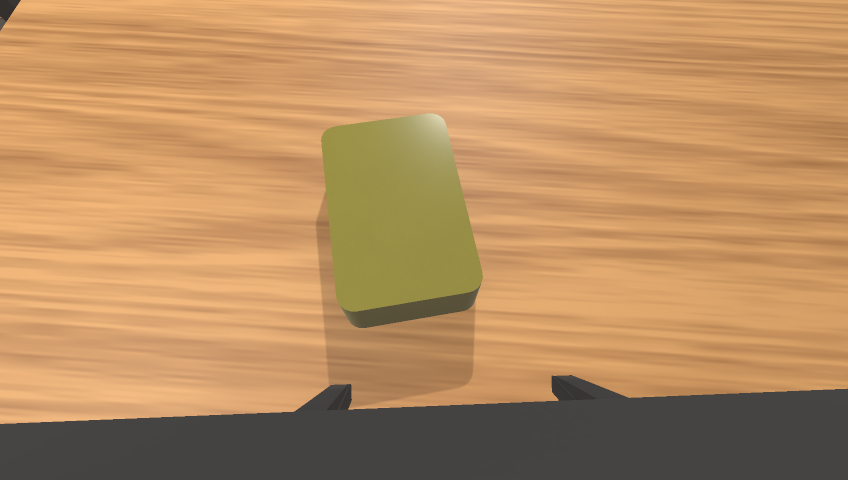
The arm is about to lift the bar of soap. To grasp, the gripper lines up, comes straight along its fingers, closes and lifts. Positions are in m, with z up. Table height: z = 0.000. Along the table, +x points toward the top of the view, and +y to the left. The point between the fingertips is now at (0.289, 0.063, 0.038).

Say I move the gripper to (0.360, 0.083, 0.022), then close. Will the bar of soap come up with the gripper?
Yes

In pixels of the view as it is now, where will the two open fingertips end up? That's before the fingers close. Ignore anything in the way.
(321, 220) and (474, 215)

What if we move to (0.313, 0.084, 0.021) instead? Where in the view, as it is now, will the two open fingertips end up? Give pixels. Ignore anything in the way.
(307, 330) and (476, 324)

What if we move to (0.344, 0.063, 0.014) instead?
(368, 262) and (520, 257)

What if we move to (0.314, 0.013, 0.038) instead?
(499, 316) and (684, 309)

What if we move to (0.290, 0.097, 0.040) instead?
(241, 389) and (444, 381)
